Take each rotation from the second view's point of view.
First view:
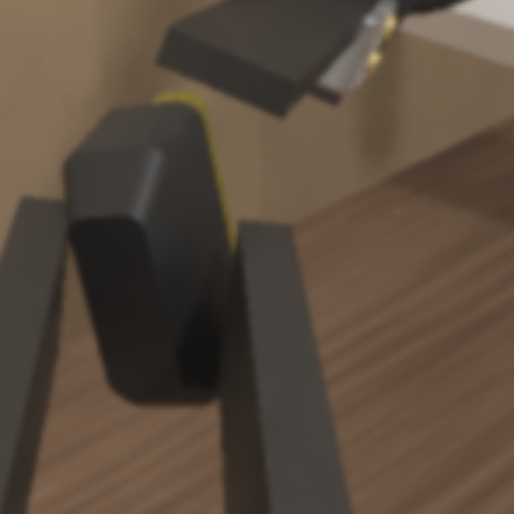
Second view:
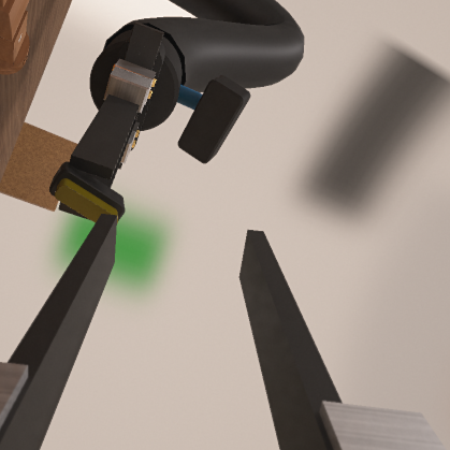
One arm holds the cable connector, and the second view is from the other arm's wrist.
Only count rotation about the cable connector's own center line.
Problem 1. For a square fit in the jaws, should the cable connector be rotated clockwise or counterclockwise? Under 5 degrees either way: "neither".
Counterclockwise

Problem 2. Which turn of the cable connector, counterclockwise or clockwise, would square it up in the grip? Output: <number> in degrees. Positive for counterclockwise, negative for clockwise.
19
